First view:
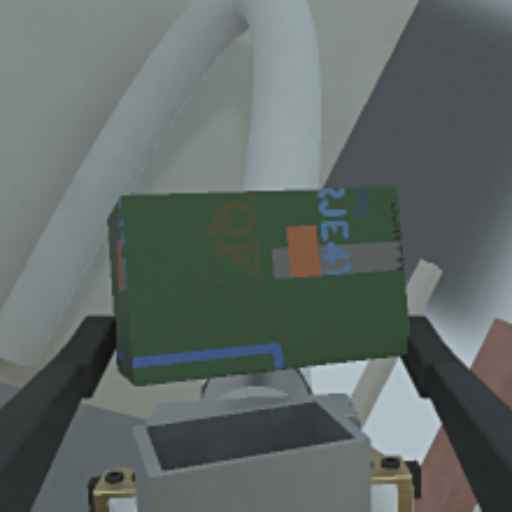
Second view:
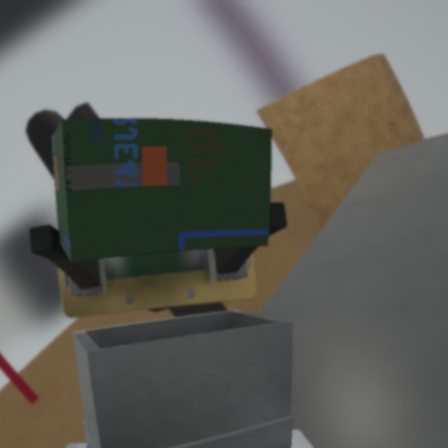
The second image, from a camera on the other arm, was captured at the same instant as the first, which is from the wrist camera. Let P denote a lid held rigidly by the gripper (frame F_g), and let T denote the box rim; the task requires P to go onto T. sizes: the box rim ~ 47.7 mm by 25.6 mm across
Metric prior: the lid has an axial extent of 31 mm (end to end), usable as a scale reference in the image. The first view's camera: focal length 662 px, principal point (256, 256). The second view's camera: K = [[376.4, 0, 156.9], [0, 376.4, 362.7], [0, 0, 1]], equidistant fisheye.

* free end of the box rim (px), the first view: (247, 432)
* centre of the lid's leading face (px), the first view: (257, 364)
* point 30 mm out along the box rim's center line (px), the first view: (243, 300)
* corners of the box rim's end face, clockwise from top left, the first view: (131, 426), (323, 397), (371, 439), (148, 477)
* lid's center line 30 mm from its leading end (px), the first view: (245, 210)
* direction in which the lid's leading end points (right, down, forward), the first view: [0.08, 0.99, -0.06]
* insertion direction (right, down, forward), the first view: [0.03, 0.99, 0.16]
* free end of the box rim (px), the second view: (178, 326)
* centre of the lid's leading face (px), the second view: (158, 241)
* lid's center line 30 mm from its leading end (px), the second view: (156, 131)
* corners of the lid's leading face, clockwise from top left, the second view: (59, 243), (217, 230), (268, 246), (71, 263)
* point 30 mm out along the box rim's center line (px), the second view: (169, 199)
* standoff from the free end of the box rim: 20.9 mm
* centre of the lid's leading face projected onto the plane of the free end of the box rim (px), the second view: (164, 317)
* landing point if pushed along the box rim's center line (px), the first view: (260, 464)
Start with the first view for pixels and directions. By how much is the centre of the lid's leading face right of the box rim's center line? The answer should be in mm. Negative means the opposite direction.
2.5
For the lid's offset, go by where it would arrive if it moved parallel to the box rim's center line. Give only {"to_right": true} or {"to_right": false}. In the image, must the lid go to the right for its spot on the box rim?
{"to_right": false}
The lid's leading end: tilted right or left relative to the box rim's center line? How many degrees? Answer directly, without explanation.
right, 2.9°
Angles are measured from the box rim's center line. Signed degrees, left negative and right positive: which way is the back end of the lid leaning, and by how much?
-2.9°
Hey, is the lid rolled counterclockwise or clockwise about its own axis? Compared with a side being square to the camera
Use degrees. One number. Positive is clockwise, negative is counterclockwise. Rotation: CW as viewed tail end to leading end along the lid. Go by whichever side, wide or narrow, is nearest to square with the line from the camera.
-16.8
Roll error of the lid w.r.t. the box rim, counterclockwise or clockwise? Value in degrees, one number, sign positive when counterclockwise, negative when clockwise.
0.1
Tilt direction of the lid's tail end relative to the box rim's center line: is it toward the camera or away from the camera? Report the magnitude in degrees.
away, 12.9°
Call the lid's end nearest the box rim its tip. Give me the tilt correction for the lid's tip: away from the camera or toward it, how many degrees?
Away from the camera, 12.9°
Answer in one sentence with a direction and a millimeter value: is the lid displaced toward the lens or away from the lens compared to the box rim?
It is displaced 15.4 mm toward the lens.
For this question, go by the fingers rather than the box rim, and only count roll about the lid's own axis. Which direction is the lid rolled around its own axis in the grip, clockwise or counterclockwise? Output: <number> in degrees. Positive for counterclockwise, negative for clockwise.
17.1
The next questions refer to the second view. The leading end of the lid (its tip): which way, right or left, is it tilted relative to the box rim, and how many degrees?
Left, 3.6°
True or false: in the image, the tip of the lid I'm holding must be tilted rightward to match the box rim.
True
